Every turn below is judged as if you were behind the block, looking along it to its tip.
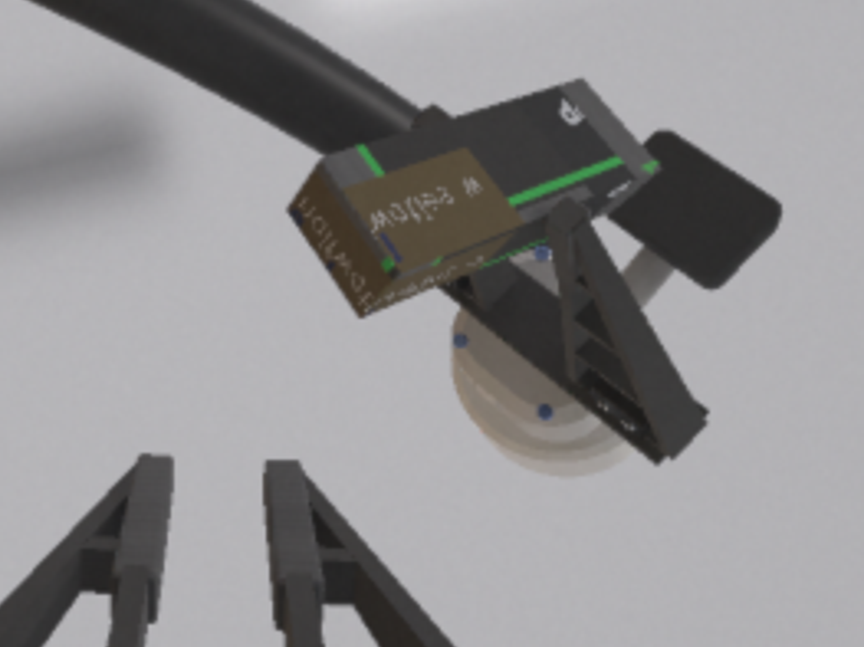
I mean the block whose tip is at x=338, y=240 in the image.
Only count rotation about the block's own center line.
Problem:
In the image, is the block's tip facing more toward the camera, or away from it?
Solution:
Toward

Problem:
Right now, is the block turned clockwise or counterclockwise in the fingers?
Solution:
Counterclockwise

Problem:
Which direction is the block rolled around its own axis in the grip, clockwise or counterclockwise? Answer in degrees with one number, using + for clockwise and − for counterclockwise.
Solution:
-15.8
